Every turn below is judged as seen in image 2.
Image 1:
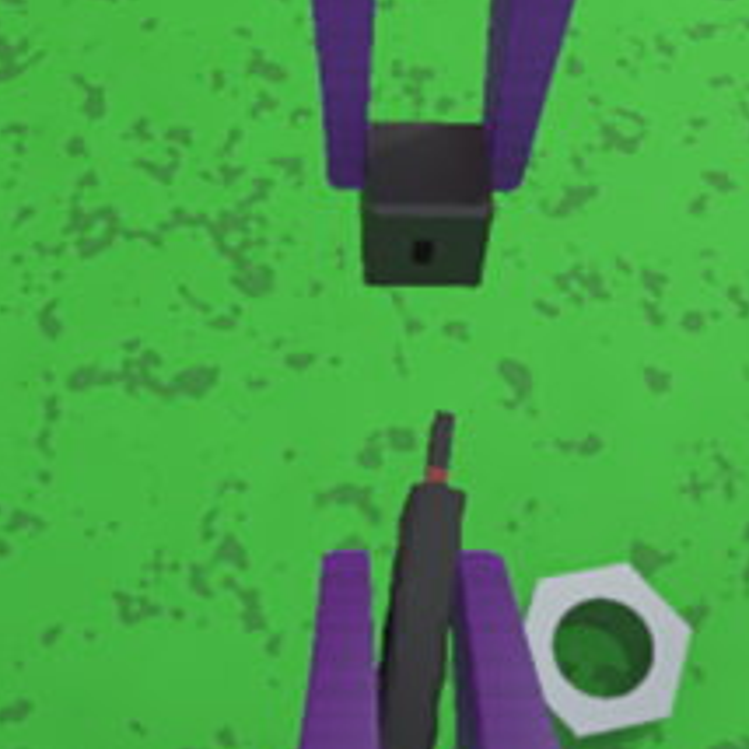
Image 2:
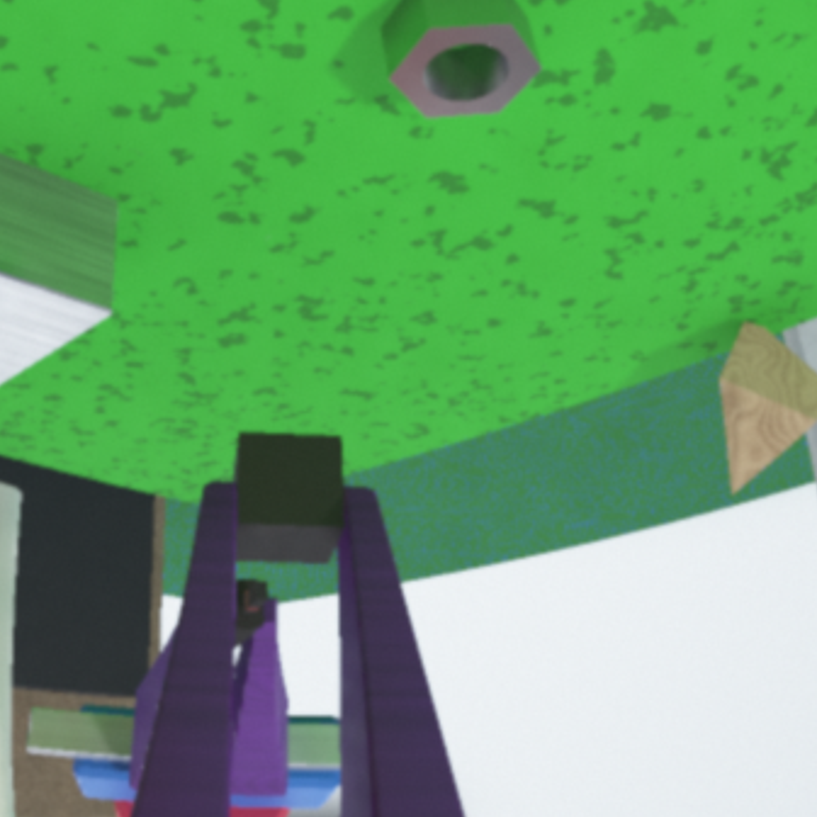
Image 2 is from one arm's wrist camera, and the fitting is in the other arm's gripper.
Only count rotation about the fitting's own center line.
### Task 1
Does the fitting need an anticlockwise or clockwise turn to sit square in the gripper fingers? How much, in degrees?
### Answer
5 deg clockwise
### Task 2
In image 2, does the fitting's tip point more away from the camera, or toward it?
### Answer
Toward
